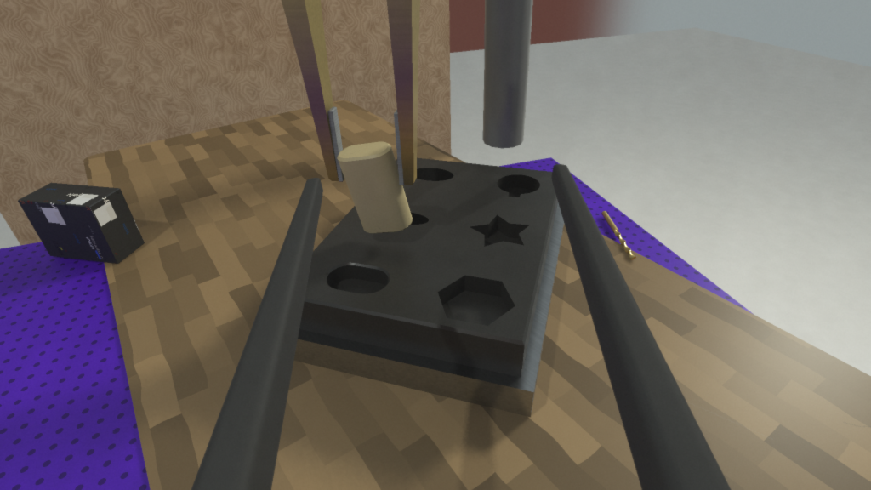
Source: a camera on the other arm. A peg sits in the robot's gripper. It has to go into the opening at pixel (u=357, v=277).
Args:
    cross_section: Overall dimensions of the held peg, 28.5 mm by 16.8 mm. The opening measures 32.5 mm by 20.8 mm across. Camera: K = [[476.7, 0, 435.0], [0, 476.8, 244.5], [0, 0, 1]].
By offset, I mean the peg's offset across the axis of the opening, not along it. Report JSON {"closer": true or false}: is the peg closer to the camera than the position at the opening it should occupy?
{"closer": false}

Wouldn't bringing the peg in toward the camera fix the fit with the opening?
Yes

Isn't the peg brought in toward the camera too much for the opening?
No

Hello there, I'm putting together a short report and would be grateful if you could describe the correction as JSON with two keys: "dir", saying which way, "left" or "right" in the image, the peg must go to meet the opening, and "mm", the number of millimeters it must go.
{"dir": "left", "mm": 20}

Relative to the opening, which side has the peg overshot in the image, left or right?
Right

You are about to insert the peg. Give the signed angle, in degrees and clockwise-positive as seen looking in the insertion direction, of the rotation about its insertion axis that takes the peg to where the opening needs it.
+7°

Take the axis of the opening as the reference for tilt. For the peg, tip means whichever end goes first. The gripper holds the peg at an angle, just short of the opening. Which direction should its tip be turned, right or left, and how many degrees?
Left, 11 degrees

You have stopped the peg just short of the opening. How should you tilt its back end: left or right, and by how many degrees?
Right, 11°

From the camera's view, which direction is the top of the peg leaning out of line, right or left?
Left
